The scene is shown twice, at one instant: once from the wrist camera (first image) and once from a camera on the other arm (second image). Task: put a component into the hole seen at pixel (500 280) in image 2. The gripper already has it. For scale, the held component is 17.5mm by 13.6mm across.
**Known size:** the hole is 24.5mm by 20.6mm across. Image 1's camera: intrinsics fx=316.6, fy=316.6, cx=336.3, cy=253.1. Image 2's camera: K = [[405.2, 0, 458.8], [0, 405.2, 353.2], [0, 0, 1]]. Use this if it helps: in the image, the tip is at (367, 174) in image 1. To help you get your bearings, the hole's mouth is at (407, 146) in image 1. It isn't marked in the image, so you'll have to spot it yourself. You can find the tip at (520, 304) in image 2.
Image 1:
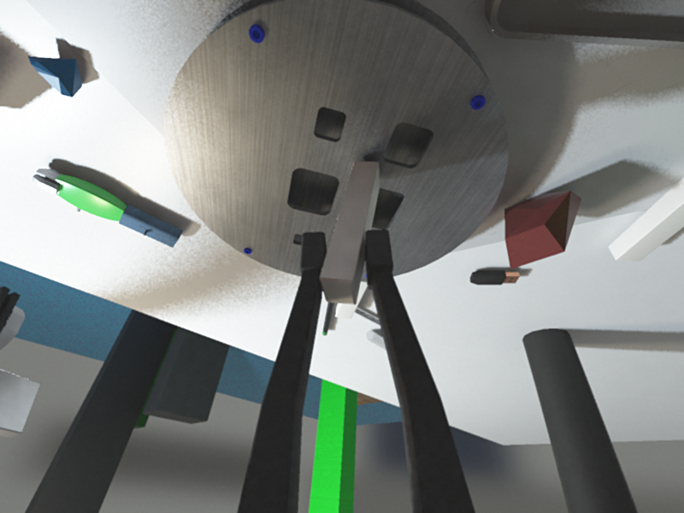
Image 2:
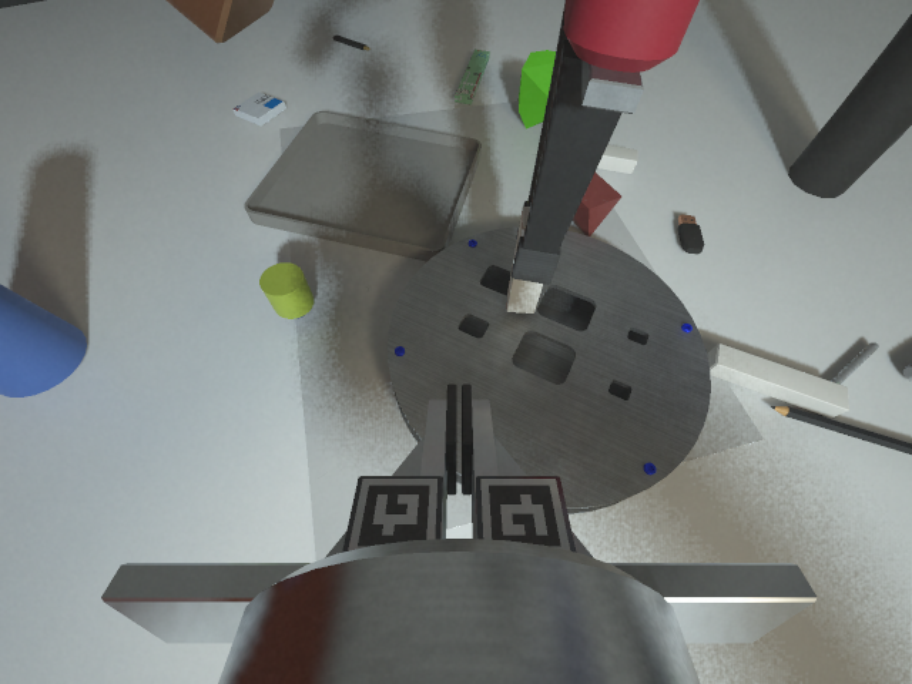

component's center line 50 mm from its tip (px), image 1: (351, 239)
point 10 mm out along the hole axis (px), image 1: (408, 158)
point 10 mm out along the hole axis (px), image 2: (502, 270)
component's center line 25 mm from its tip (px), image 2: (525, 282)
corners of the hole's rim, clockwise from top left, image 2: (490, 263), (523, 276), (511, 297), (477, 283)
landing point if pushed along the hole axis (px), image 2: (519, 307)
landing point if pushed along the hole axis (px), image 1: (367, 169)

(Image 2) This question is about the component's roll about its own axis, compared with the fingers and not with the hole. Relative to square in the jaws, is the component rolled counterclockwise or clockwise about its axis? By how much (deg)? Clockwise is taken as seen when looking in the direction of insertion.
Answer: counterclockwise, 4°

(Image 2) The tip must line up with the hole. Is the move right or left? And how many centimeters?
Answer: left, 1.62 cm

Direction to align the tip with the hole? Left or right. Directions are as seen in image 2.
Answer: left

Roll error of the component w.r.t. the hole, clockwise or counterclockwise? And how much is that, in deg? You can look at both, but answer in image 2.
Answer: counterclockwise, 22°

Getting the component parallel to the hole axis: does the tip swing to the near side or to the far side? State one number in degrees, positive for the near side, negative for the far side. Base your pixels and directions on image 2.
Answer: +7

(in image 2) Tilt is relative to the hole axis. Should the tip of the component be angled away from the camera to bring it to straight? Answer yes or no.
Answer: no

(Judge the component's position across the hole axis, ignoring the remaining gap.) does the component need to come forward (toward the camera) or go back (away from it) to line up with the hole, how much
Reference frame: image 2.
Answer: back, 19.4 mm

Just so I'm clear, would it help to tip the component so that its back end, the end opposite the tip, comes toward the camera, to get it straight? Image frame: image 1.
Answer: No

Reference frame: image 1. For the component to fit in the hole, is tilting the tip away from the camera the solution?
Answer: No
